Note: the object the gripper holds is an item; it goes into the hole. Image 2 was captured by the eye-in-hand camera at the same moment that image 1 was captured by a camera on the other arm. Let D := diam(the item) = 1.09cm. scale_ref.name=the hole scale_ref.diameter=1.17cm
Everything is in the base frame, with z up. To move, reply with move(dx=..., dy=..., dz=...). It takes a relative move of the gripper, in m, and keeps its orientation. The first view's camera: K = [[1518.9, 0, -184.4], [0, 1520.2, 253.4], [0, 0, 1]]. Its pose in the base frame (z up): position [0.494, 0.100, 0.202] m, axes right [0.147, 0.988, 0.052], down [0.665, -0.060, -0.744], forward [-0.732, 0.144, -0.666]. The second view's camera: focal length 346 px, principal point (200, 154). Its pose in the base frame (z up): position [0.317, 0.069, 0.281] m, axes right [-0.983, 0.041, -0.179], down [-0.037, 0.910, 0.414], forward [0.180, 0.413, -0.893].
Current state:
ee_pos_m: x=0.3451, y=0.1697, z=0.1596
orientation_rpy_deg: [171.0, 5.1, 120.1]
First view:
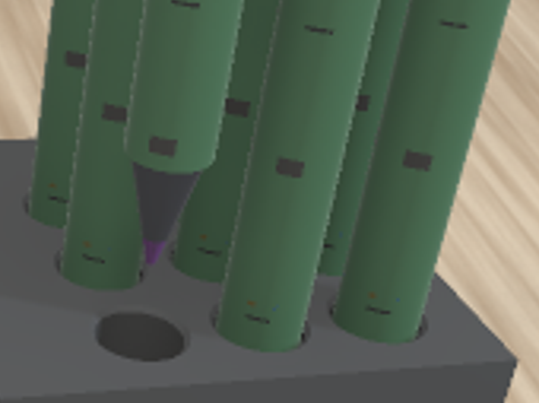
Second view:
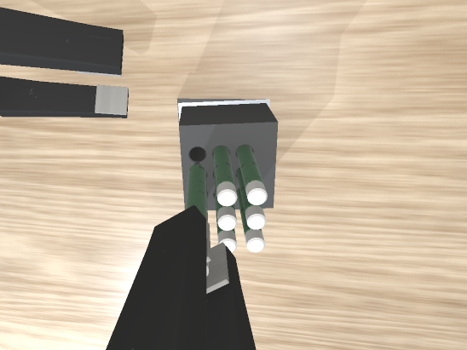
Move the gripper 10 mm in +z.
move(dx=0.0000, dy=0.0000, dz=0.0100)
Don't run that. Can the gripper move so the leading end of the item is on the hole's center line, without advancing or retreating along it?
move(dx=-0.0002, dy=0.0002, dz=0.0000)
